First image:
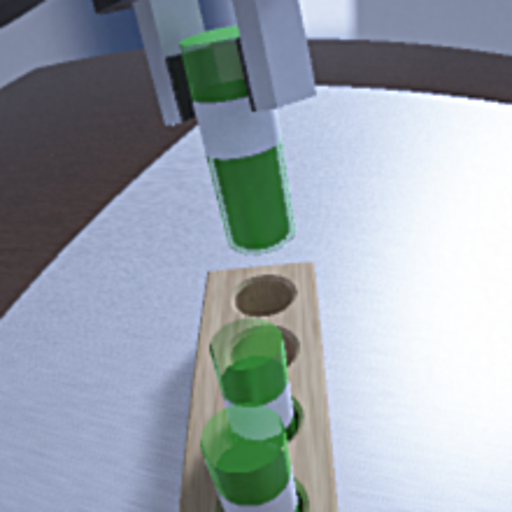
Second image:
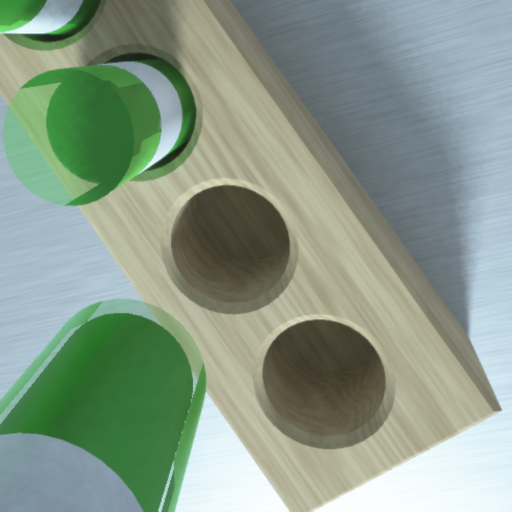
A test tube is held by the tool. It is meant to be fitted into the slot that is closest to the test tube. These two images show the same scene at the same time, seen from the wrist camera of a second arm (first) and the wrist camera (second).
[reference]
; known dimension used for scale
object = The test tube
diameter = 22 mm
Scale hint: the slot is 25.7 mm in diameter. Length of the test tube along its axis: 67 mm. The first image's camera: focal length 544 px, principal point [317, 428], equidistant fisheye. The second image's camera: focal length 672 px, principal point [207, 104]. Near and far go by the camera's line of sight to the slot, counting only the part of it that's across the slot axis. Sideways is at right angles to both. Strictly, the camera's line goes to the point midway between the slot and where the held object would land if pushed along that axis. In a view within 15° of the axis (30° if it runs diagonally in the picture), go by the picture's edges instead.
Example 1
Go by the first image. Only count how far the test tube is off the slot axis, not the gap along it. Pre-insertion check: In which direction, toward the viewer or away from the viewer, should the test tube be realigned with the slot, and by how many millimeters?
Away from the viewer, 2.2 mm
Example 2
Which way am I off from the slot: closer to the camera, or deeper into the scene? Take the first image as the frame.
Closer to the camera.
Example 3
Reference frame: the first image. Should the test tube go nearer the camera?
No
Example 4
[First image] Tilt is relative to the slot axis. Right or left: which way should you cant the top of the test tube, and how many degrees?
Right, 3.0 degrees
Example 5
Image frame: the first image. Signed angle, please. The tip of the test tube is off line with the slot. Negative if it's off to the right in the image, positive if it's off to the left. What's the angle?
-3.0°
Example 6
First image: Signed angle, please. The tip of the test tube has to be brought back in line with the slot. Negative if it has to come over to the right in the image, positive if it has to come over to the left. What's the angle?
3.0°
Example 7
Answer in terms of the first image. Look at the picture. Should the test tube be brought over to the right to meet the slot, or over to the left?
left
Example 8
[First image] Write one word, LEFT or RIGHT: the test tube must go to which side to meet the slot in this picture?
LEFT
